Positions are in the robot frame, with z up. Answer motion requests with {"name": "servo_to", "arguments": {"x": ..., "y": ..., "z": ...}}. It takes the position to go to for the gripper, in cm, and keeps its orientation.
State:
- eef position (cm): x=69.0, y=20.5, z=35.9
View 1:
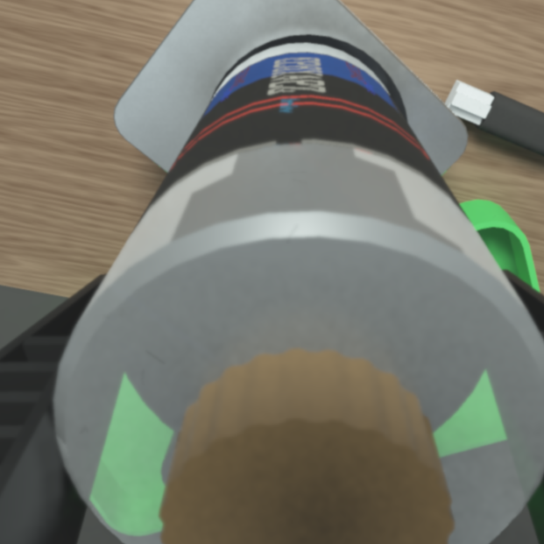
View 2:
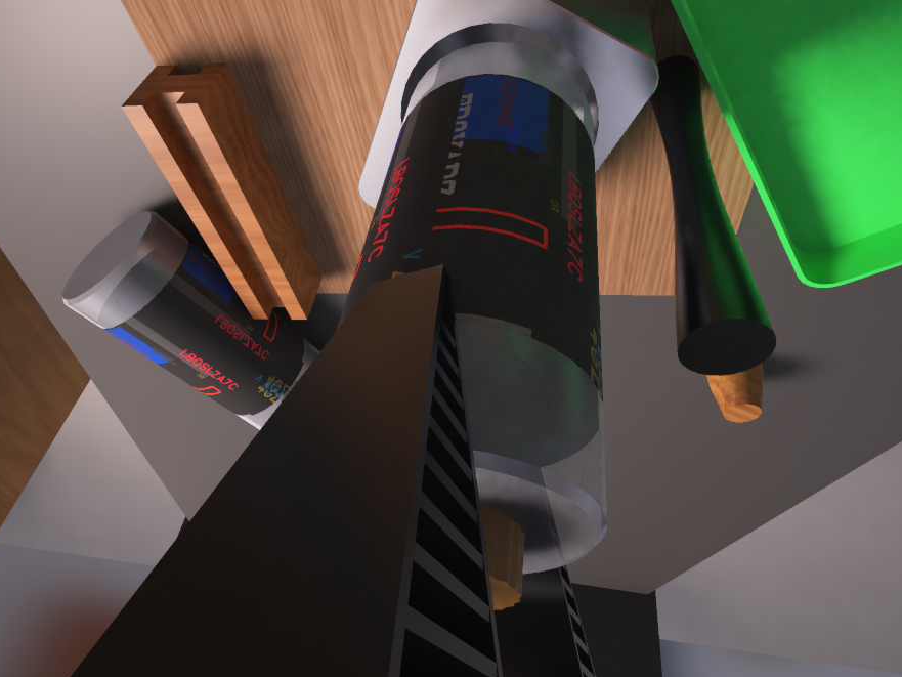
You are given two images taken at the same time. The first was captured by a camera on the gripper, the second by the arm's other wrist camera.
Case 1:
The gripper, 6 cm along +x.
{"name": "servo_to", "arguments": {"x": 75.0, "y": 20.5, "z": 35.9}}
